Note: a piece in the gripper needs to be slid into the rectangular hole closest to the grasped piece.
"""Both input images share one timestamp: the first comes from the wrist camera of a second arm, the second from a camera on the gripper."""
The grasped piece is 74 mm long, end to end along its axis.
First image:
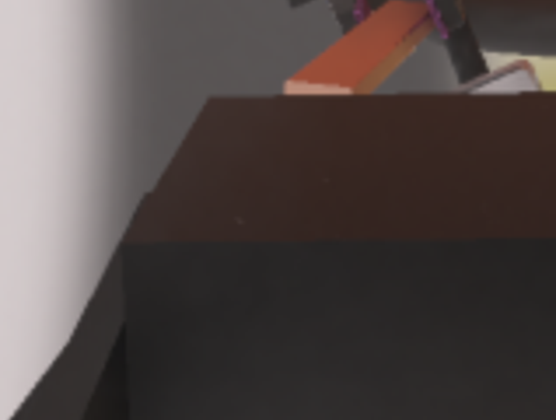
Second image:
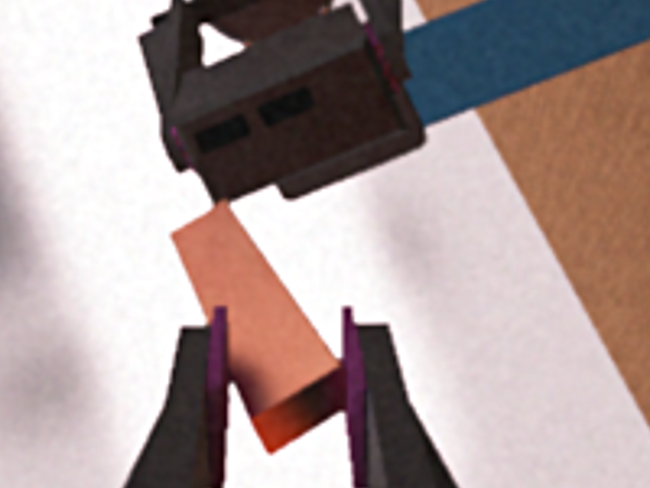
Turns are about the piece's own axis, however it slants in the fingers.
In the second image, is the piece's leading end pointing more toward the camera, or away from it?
Away
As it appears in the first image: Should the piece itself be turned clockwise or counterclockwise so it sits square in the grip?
Counterclockwise
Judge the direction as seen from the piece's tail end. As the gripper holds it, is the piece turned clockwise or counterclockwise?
Counterclockwise
